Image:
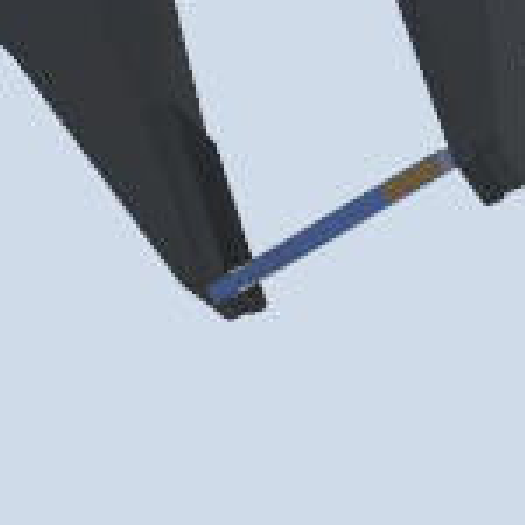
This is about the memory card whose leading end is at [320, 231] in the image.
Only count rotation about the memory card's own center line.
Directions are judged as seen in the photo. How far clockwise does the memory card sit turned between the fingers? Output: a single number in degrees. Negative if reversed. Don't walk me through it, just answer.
-5
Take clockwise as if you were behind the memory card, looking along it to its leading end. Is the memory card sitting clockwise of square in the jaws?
Yes
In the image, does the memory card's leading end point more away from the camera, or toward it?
Toward
